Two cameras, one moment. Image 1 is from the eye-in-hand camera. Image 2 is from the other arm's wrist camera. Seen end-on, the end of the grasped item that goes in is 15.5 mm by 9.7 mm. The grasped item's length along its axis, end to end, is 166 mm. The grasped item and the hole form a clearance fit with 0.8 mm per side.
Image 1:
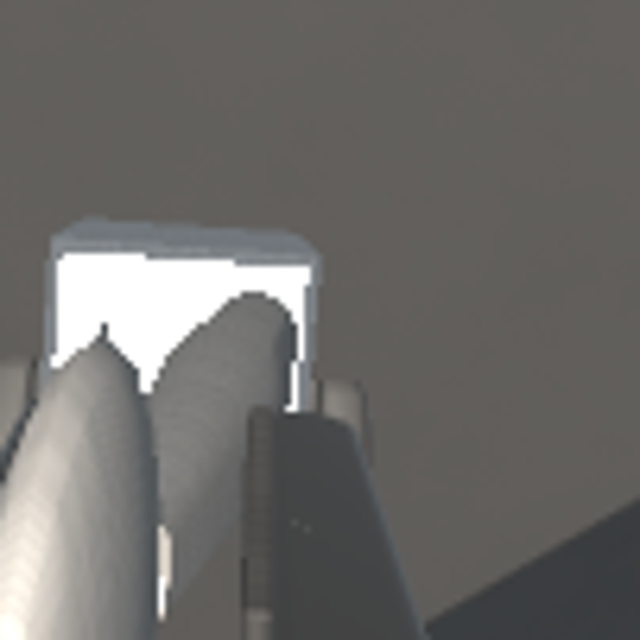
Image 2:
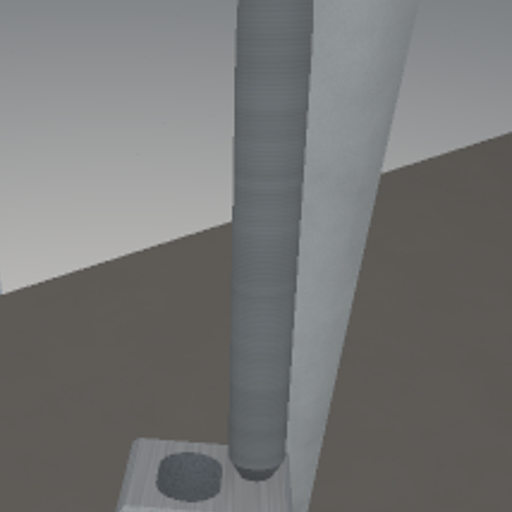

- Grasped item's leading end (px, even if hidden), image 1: x=252, y=359
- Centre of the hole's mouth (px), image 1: x=145, y=373
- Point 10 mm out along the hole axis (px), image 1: x=143, y=383
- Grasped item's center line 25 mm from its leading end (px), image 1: x=239, y=381
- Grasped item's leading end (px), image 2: x=255, y=468
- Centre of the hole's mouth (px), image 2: x=189, y=475
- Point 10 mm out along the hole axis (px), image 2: x=193, y=423
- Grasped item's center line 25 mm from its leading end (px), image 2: x=261, y=327
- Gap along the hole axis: 1.1 mm
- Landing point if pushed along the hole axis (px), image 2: x=255, y=473
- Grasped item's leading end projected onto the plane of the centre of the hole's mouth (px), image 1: x=252, y=358
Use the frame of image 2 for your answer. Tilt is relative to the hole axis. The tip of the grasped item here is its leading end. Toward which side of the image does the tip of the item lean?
Right
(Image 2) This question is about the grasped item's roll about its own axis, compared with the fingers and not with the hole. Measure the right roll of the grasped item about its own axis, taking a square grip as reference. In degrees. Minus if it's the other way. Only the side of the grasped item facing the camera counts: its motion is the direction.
0
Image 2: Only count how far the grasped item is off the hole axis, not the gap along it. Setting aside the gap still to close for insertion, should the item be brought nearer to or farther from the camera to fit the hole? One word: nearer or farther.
nearer
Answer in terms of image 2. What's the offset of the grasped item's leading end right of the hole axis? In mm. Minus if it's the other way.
+11.4
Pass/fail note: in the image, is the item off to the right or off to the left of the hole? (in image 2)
Off to the right
